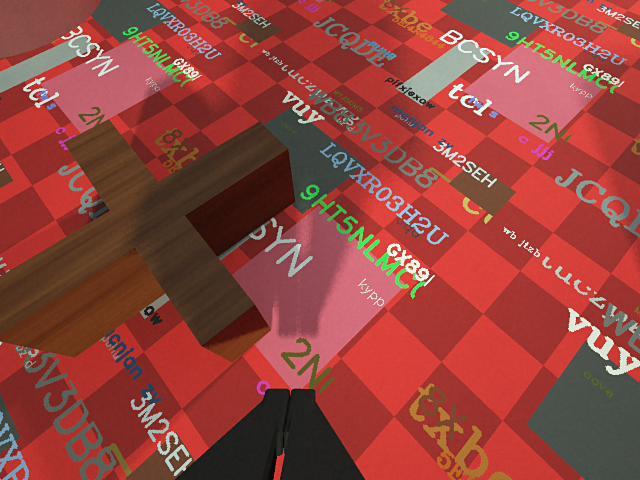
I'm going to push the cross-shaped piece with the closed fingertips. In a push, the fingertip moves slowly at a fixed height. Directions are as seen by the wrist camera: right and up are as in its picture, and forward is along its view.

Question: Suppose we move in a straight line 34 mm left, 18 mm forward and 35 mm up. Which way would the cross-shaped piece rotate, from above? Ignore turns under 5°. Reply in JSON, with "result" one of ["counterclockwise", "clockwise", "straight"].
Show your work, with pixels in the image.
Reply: The push goes from (290, 399) to (201, 279).
In the image, it goes mostly up.
The center of mass is at (168, 237). Projected to the push's height, it's at (171, 240).
The push's line passes through the center of mass.
Pushing up, through the center of mass, slides it with almost no turn.
Answer: {"result": "straight"}

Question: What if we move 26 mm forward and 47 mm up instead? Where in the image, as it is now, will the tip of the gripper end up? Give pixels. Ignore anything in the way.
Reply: (296, 245)

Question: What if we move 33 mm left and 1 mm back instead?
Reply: (181, 400)
